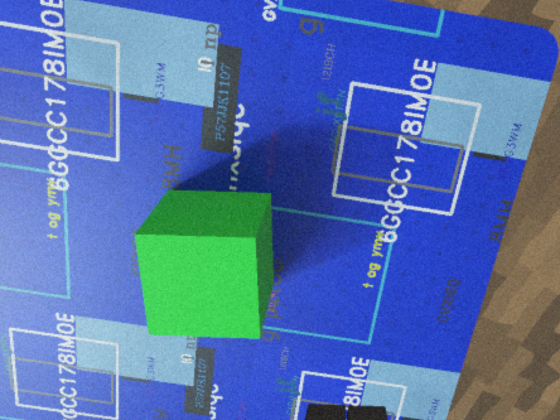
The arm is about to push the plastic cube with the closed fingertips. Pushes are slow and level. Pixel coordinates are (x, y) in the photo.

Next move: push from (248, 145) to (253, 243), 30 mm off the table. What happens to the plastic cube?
It slides, and turns clockwise by about 15° (seen from above).
